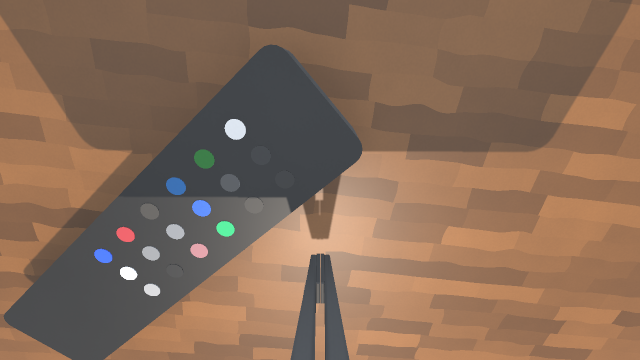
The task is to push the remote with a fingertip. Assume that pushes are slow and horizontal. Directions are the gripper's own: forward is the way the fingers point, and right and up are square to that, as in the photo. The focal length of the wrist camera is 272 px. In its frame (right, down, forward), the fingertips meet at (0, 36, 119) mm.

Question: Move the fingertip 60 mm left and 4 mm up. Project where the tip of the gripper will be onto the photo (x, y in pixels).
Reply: (182, 255)

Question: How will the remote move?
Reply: It slides along with almost no turn.
